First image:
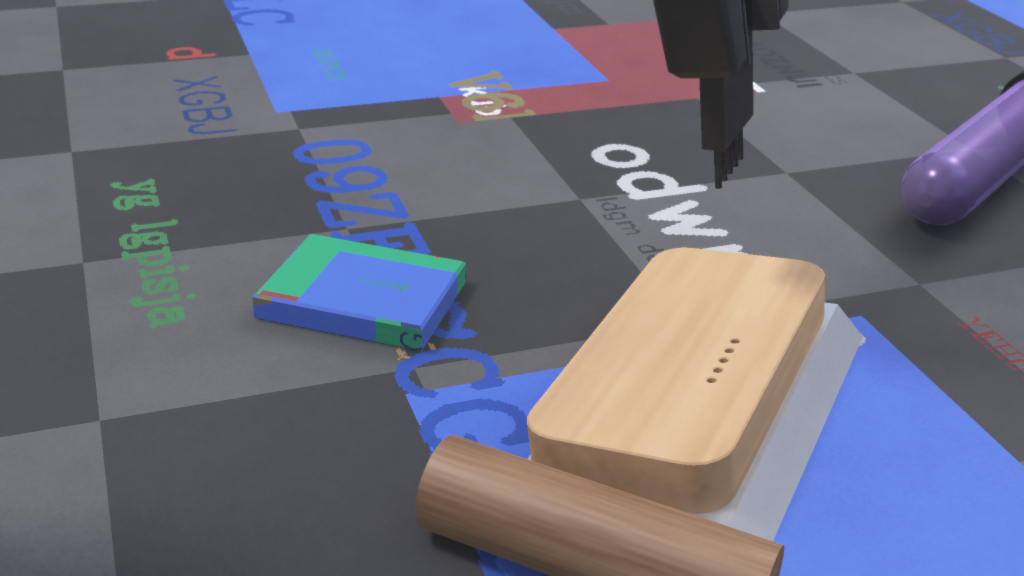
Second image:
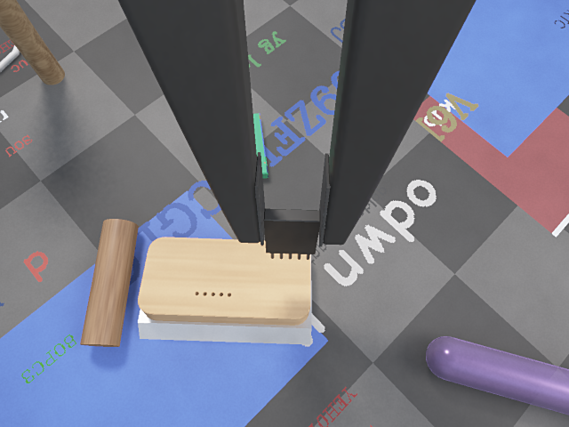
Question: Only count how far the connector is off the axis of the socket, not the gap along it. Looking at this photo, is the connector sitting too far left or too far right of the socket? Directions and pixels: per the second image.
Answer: It's sitting too far right.
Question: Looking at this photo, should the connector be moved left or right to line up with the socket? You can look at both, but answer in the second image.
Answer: It should be moved left.
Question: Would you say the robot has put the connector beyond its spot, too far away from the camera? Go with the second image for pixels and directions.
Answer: Yes
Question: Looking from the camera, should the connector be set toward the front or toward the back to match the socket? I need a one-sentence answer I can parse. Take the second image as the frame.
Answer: It should be set toward the front.
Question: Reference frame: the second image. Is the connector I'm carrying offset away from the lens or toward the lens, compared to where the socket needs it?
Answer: It's offset away from the lens.
